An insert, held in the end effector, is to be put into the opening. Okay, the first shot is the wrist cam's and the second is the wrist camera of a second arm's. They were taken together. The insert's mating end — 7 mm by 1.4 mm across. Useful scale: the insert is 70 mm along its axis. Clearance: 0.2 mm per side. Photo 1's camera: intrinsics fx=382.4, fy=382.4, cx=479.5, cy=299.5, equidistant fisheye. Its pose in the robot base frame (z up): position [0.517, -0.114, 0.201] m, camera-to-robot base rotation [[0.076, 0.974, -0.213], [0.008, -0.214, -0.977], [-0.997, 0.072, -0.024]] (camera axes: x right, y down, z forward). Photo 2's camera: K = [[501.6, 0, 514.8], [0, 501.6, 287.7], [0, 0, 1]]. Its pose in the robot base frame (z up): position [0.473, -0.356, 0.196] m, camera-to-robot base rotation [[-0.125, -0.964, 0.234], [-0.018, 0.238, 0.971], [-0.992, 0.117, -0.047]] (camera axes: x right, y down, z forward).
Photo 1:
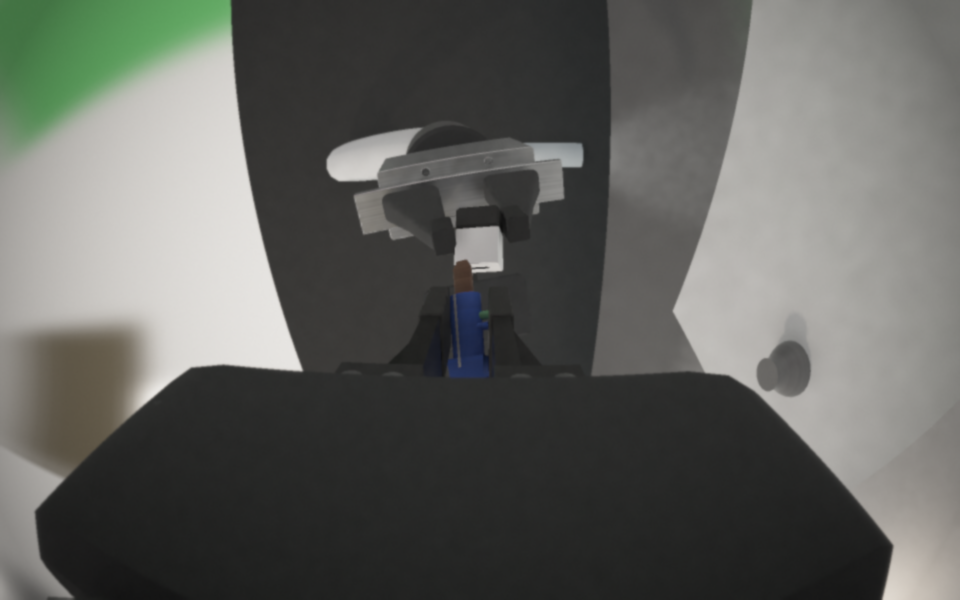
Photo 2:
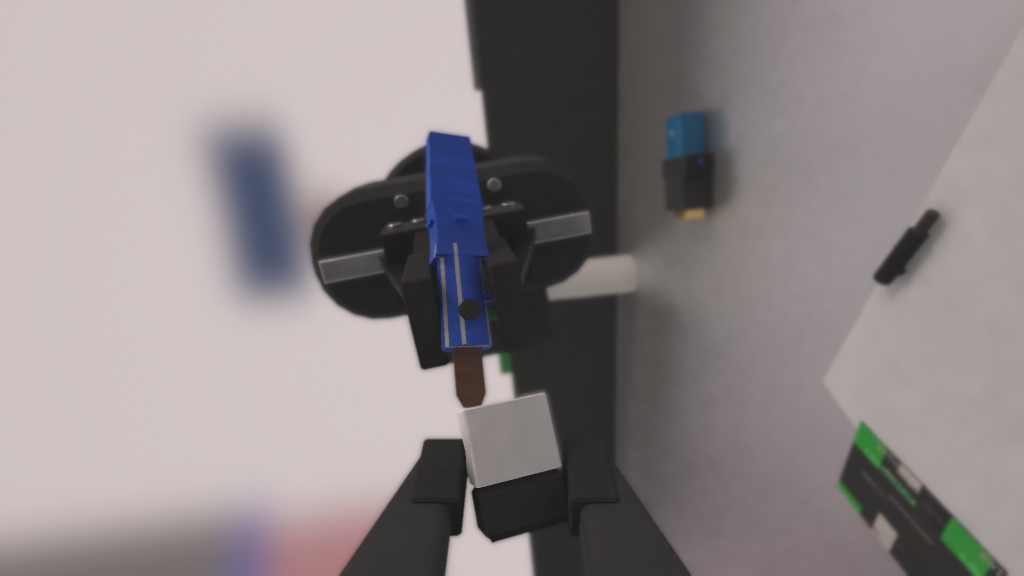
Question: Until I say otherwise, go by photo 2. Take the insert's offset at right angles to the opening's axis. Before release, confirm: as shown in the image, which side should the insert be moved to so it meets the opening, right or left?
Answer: Right
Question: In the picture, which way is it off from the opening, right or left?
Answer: left
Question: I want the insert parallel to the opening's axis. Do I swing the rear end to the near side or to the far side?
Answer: Near side
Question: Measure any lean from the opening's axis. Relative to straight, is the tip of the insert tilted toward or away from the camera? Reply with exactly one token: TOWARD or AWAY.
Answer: TOWARD
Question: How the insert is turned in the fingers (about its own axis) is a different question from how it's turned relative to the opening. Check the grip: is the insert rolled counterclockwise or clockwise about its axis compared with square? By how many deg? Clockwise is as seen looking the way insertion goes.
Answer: Counterclockwise, 21.6 degrees
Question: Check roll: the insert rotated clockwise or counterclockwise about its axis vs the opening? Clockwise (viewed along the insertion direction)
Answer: Counterclockwise
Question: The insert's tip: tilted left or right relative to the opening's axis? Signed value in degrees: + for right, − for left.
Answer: -5.3
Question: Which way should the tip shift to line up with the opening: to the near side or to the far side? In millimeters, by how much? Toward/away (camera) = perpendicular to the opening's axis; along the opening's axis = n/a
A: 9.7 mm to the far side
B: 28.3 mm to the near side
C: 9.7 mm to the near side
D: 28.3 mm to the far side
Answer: C
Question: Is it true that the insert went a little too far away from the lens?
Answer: Yes
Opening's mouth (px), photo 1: (479, 268)
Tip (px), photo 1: (461, 260)
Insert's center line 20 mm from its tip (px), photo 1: (465, 315)
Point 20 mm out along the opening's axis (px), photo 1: (478, 320)
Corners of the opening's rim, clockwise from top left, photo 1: (469, 267), (488, 266), (488, 268), (470, 269)
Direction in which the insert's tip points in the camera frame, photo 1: [-0.08, -0.95, 0.30]
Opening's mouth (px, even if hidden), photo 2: (499, 401)
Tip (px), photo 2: (472, 407)
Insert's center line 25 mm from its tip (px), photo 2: (462, 299)
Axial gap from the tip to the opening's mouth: 0.3 mm
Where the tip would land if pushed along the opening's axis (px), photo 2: (472, 408)
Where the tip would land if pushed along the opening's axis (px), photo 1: (461, 259)
